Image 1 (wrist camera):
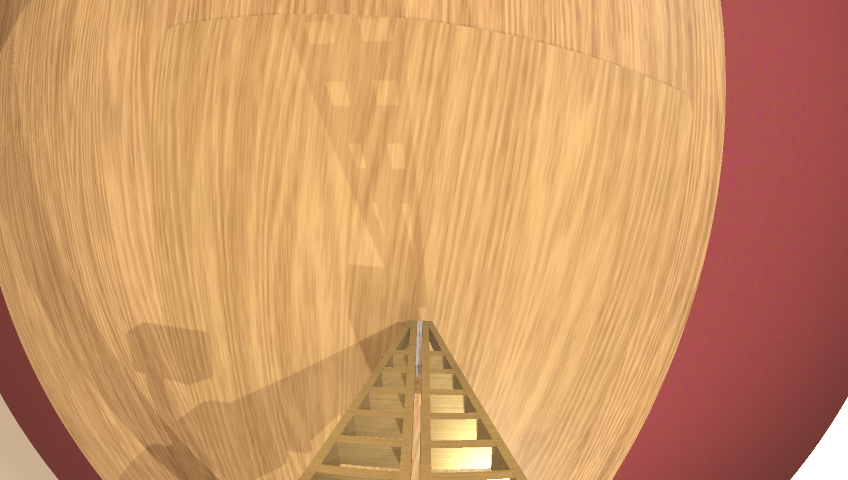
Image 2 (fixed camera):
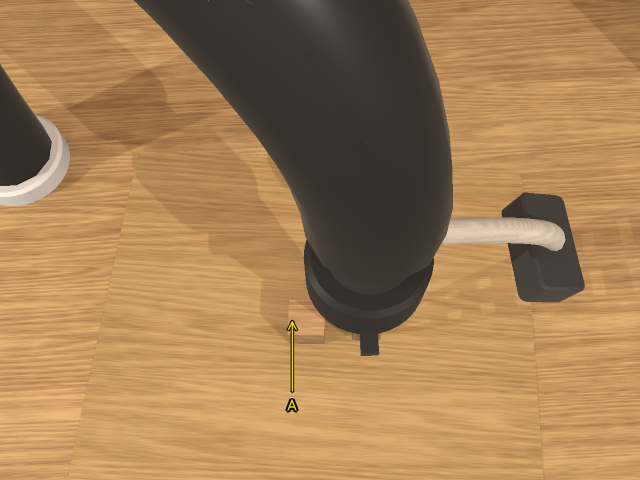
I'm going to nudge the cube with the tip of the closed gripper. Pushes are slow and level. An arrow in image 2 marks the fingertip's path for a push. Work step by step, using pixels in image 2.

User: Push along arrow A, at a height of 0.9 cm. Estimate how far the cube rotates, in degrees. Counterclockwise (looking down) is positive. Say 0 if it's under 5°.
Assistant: Center of mass: (306, 322)
Path: (292, 391) to (292, 321)
Looking along the push, its line passes 1.2 cm left of the center of mass.
Pushing on the left turns it clockwise.
Answer: -55
